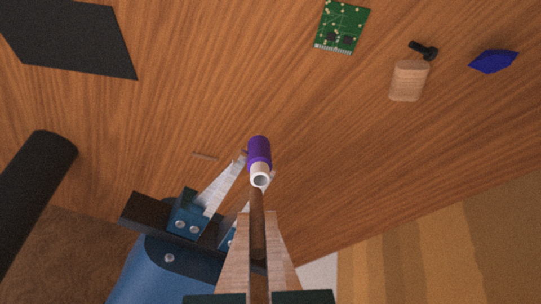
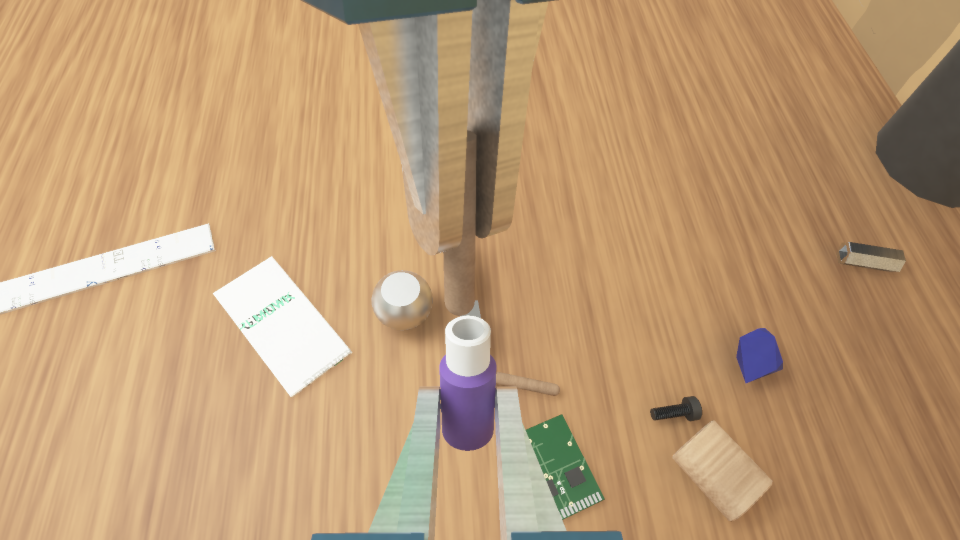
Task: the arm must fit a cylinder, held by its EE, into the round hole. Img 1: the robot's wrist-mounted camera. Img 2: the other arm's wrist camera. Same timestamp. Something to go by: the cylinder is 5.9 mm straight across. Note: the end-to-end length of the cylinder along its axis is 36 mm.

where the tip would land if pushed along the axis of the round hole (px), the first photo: (255, 181)
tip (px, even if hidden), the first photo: (255, 189)
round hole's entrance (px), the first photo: (260, 180)
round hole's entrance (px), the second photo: (468, 329)
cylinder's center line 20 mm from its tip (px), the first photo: (256, 221)
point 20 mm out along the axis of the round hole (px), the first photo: (261, 210)
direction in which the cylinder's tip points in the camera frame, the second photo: [-0.01, 0.82, 0.57]
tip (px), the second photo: (459, 312)

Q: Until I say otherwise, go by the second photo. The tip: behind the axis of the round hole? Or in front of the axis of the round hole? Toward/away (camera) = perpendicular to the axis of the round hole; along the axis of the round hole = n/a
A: in front

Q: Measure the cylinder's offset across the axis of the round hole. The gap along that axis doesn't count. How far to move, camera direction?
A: 1.6 mm away from the camera.
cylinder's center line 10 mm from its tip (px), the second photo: (459, 270)
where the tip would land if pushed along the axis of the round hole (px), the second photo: (460, 334)
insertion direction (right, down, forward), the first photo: [-0.05, -0.54, 0.84]

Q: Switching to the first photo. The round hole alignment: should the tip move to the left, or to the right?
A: right

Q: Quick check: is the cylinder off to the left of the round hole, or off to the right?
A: It's off to the left.

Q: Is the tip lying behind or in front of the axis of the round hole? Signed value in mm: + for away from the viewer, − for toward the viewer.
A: 0.5
